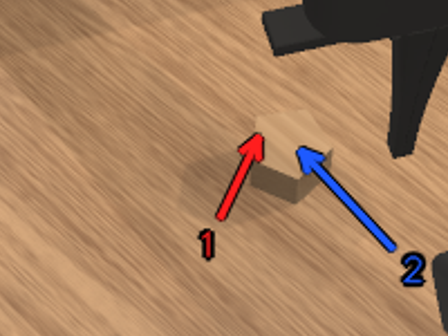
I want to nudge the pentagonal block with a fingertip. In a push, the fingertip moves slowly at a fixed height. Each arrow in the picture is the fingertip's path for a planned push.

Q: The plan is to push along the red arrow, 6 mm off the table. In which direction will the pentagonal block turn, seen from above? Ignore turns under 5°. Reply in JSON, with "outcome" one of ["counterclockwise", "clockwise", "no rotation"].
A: {"outcome": "clockwise"}
